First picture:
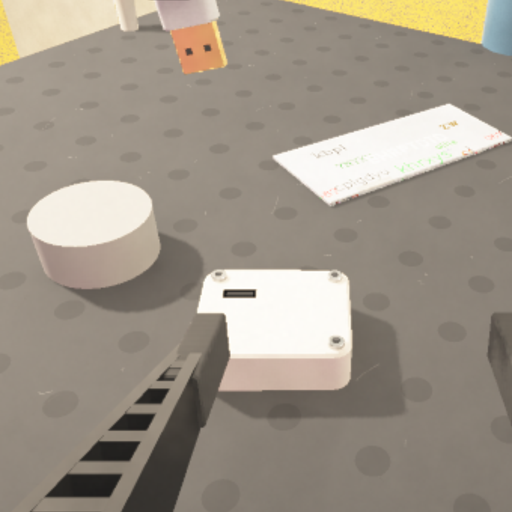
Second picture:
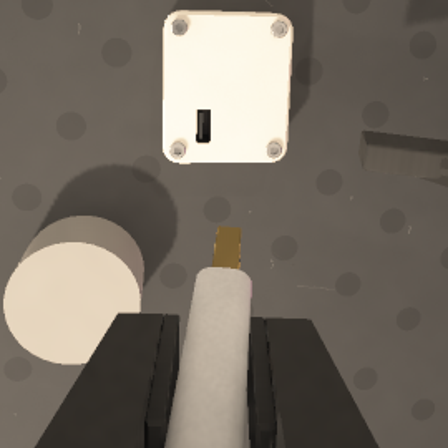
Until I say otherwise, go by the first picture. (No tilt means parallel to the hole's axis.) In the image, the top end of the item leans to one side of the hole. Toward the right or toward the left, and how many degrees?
Toward the left, 10°
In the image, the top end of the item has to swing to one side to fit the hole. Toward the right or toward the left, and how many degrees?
Toward the right, 10°
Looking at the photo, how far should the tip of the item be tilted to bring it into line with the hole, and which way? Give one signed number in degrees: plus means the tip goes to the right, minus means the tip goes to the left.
-10°
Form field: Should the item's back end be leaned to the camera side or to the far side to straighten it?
The back end should be leaned 13° to the camera side.
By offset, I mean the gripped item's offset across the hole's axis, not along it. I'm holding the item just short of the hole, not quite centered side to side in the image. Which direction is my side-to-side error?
Leftward.
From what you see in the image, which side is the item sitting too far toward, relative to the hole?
The left
